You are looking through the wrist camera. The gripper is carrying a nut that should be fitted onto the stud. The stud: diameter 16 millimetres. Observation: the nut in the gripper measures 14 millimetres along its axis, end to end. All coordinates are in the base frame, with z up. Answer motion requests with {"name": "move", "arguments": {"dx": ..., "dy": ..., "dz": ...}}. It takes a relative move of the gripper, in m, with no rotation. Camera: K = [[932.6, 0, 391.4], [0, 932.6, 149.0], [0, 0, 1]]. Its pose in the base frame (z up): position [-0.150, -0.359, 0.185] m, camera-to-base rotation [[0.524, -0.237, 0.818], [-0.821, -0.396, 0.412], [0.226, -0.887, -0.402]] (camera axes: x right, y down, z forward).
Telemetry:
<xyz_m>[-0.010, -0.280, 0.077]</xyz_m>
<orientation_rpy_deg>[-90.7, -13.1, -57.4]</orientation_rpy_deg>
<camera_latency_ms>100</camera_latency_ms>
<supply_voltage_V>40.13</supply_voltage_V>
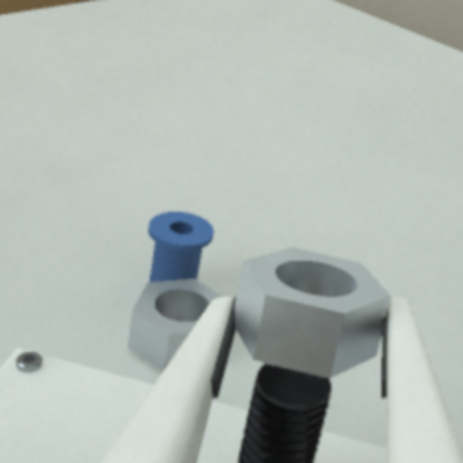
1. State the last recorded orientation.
[-90.7, -13.1, -57.4]

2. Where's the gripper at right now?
[-0.010, -0.280, 0.077]

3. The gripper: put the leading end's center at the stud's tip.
{"name": "move", "arguments": {"dx": -0.001, "dy": -0.001, "dz": -0.009}}
